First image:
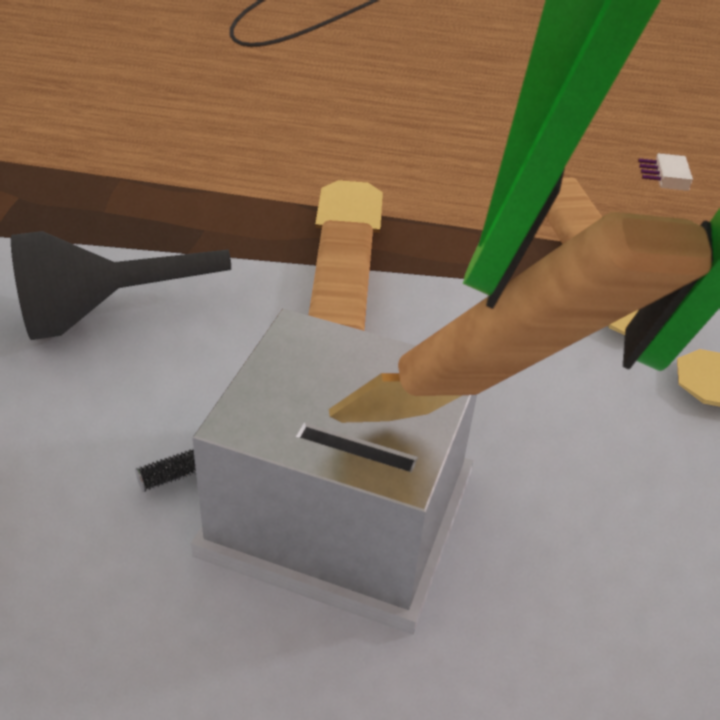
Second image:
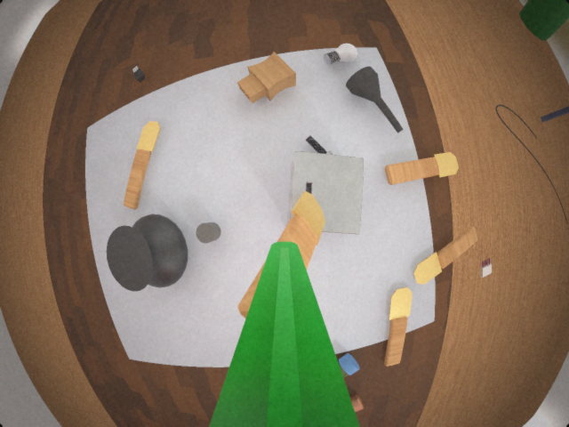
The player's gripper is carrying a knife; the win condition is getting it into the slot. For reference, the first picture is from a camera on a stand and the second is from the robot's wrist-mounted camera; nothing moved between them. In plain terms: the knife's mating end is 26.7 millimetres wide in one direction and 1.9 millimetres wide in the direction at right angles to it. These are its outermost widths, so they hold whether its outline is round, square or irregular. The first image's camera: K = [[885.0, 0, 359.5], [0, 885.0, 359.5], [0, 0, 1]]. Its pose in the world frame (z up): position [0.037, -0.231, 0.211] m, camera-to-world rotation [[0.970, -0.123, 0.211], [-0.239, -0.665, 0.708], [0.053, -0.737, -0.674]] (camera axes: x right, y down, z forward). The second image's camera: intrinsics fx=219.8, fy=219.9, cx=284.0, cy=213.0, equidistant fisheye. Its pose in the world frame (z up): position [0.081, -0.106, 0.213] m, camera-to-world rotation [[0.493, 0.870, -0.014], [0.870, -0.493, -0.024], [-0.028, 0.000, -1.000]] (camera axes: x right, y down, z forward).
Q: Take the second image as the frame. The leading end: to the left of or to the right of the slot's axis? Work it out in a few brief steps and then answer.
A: Leading end at (316, 202), slot at (307, 202)
Gap along the axis ≈ 3.2 mm
Pushed straight in, it lands at (316, 202)
Its miss has a component of 8.4 px to the right
Scale that way ≈ 1.33 px/mm
Offset = 8.4 / 1.33 = 6.3 mm
Answer: right
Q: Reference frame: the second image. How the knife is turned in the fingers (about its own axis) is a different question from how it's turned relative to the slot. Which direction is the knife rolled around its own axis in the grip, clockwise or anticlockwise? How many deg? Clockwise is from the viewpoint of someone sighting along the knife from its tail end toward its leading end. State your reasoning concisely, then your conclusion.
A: Across its leading end, its midline runs from (312, 195) to (321, 209)
Square in the fingers, that would run from (316, 194) to (317, 210)
So it's rolled about 32° anticlockwise
Answer: 32° anticlockwise
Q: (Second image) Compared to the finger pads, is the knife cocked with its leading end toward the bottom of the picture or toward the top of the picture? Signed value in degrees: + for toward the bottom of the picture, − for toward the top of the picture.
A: -15
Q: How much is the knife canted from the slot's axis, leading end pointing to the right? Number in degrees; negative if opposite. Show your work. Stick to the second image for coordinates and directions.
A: Leading end at (316, 202)
50 mm back along its center line: (298, 241)
If it were straight, that would be at (328, 197)
The difference has a component of 28.2 px to the left
At about 1.89 px/mm, that's 28.2 / 1.89 = 14.9 mm
Its tail end leans asin(14.9 / 50) = 17° that way, so its leading end points to the right
Answer: +17
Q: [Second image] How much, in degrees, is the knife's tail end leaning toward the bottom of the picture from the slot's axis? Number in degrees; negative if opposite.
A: +28
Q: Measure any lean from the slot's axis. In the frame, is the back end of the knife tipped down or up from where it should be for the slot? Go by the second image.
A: down
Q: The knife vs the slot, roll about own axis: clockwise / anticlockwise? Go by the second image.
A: anticlockwise
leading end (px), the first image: (365, 420)
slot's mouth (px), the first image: (356, 446)
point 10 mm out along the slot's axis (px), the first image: (358, 418)
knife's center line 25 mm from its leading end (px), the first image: (412, 391)
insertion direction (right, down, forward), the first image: [-0.05, 0.74, 0.67]
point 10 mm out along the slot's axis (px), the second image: (309, 201)
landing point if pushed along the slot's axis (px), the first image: (364, 429)
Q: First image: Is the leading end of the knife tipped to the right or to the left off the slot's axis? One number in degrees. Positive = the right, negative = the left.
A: -24
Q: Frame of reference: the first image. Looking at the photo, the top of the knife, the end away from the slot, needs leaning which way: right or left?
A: left
